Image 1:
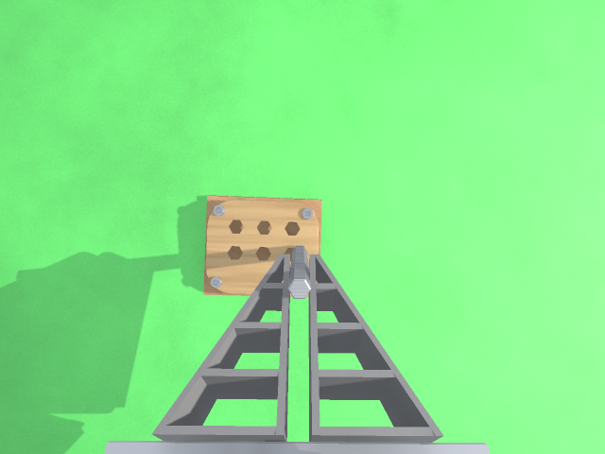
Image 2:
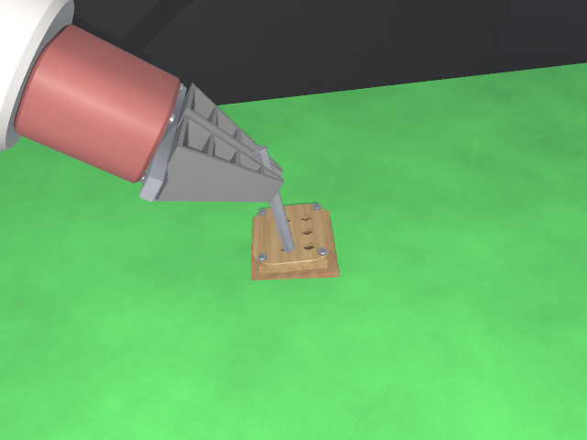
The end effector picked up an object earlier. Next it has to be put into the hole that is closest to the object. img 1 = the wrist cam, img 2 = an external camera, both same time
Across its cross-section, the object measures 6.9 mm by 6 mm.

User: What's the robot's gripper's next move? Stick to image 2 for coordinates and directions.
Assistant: Swing the object's rear end 7 degrees right and 2 degrees towards the camera, pivoting on its tip. Shift the object 0.13 cm left and 0.38 cm away from the camera. Then guide it straight in.
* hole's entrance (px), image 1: (291, 254)
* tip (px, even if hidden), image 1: (299, 251)
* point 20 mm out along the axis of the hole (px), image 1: (292, 257)
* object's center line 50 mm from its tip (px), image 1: (299, 278)
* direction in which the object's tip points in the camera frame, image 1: [-0.01, -0.11, 0.99]
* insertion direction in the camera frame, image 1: [-0.04, 0.01, 1.00]
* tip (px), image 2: (289, 249)
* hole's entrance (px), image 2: (286, 247)
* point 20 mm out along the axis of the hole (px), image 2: (283, 219)
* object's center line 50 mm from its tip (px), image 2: (266, 171)
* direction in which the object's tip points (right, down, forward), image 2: [0.22, 0.79, 0.58]
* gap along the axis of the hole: 0.20 cm
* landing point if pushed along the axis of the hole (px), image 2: (289, 252)
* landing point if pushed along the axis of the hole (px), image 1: (299, 251)
